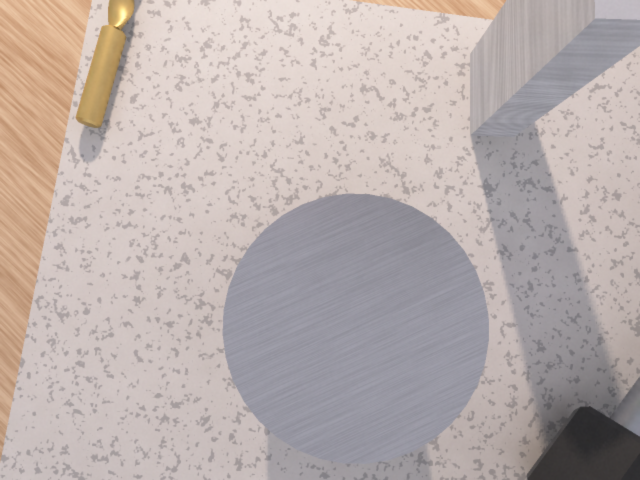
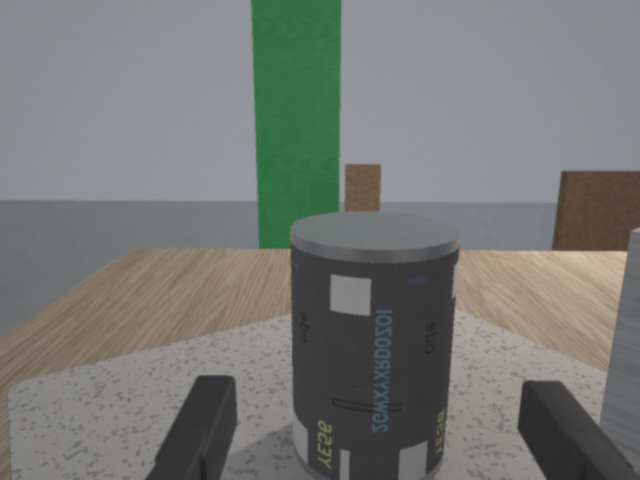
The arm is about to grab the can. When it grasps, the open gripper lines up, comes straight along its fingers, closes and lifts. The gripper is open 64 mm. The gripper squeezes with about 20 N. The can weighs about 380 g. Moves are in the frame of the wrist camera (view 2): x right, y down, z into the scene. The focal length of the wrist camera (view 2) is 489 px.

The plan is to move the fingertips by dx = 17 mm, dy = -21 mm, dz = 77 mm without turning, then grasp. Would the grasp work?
No

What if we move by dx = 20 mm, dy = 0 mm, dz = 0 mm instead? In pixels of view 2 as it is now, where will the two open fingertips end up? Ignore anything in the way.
[323, 400] and [606, 405]
